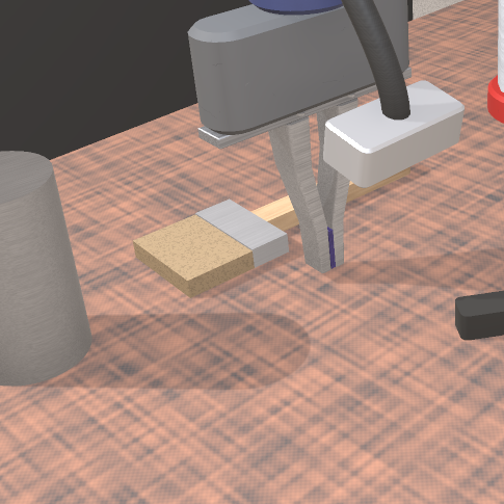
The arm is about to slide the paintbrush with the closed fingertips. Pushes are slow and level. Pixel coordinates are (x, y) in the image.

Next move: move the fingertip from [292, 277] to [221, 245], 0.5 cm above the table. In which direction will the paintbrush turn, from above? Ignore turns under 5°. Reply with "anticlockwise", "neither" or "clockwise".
clockwise
